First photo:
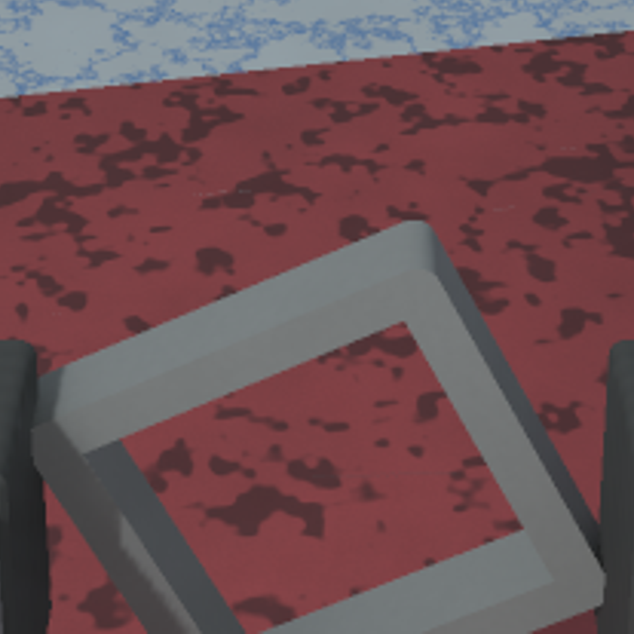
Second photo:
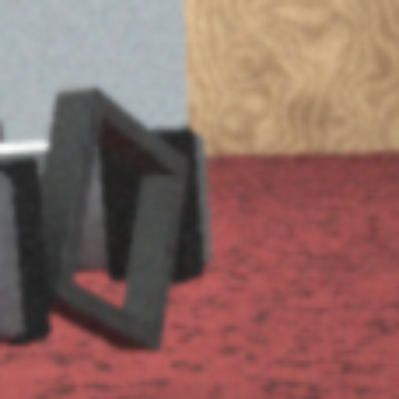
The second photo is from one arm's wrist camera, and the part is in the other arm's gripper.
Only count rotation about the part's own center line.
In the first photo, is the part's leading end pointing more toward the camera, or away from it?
away

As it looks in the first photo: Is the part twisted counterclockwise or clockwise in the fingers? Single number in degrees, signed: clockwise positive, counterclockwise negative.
-26

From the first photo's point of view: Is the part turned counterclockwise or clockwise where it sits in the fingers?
counterclockwise

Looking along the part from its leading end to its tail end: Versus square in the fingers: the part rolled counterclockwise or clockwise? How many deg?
26° clockwise
